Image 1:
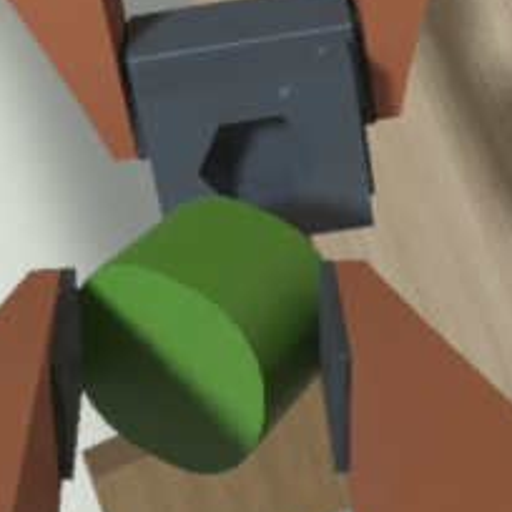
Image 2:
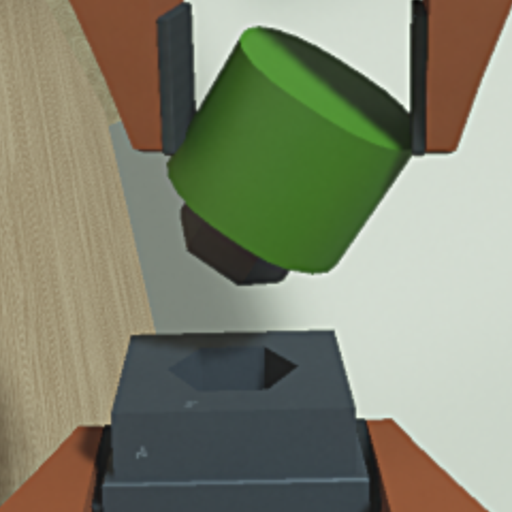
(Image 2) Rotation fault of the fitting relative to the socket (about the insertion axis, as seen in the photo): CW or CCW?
CW

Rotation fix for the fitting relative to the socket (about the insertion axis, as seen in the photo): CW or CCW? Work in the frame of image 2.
CCW

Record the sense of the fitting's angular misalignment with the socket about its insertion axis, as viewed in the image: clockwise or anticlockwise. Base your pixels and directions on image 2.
clockwise

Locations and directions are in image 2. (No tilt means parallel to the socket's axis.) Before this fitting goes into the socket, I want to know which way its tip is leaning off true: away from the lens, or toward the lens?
Away from the lens

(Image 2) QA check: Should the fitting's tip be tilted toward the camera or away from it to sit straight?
The tip should be tilted 16° toward the camera.

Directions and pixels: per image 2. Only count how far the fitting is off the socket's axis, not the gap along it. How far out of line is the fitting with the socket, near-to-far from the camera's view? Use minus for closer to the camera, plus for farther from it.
+5.9 mm

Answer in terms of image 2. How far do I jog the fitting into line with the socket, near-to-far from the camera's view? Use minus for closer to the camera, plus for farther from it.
-5.9 mm

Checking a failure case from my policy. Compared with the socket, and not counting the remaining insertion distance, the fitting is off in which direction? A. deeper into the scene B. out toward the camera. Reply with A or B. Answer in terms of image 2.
A

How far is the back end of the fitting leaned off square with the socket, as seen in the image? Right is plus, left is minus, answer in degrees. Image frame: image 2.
30°

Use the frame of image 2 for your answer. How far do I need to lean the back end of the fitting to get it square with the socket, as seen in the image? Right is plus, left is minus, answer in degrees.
-30°

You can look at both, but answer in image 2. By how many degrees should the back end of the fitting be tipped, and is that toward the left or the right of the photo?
30°, toward the left.
